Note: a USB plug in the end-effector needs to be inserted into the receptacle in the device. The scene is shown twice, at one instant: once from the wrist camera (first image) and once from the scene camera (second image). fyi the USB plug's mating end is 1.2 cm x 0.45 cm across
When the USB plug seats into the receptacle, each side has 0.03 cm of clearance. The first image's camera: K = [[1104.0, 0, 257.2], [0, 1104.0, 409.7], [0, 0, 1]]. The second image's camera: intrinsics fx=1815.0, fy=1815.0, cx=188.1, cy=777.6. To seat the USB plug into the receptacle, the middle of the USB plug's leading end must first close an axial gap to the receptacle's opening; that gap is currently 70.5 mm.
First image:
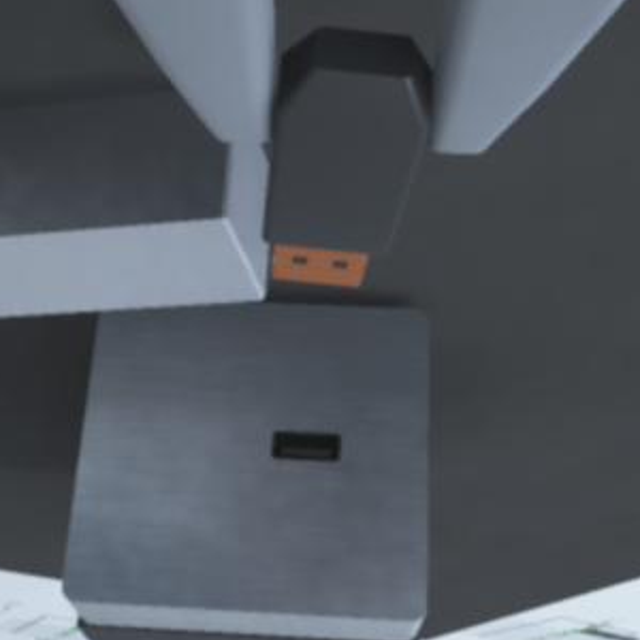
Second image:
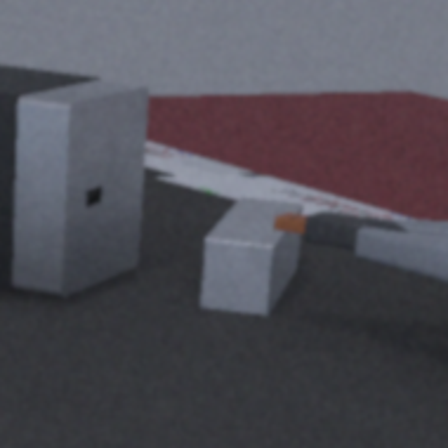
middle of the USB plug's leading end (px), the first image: [316, 268]
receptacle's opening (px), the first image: [306, 446]
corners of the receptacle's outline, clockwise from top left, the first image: [274, 432], [338, 436], [337, 460], [273, 456]
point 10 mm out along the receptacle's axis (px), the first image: [306, 426]
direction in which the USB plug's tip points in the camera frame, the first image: [-0.06, 0.37, 0.93]
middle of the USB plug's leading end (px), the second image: [281, 220]
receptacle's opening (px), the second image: [94, 196]
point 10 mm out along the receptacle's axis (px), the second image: [119, 200]
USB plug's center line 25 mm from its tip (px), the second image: [348, 231]
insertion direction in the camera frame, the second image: [-0.92, -0.24, 0.30]
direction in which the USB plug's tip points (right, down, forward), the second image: [-0.89, -0.26, 0.38]
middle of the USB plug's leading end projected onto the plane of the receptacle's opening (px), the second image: [92, 192]
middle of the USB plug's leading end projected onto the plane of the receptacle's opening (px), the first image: [311, 454]

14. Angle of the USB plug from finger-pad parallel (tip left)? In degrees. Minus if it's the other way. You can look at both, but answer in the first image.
5.4

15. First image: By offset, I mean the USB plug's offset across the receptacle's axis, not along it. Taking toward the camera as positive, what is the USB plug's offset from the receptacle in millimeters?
1.6 mm

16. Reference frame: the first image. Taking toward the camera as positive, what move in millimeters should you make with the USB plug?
-1.6 mm

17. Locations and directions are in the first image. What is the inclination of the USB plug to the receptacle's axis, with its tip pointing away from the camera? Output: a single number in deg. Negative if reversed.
1.2

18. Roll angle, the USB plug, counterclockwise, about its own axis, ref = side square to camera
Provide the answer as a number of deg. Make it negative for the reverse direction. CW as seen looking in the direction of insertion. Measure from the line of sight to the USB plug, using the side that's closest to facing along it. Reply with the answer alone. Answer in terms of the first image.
7.0

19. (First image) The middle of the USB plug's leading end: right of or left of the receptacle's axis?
right
